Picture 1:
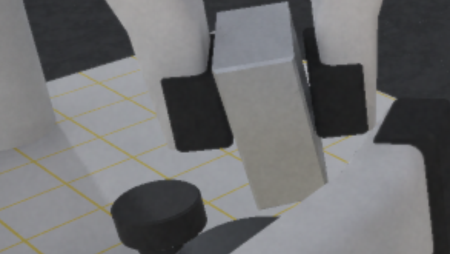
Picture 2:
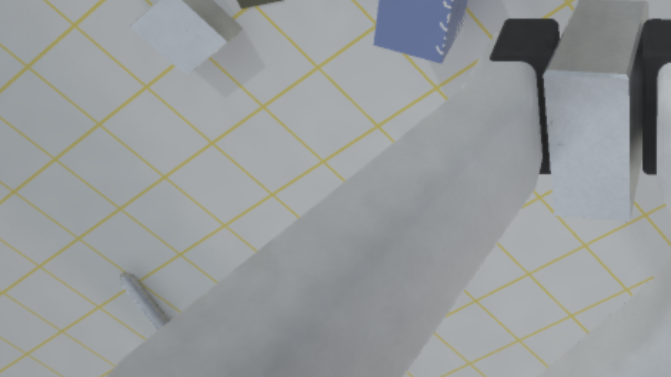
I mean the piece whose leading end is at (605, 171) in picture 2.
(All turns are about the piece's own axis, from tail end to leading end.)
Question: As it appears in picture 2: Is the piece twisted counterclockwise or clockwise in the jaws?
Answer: clockwise

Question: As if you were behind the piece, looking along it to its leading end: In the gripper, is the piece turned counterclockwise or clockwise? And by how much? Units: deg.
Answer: clockwise, 6 deg

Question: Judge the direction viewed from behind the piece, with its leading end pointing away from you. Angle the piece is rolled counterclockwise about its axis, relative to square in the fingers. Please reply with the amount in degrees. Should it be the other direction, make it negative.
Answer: -6
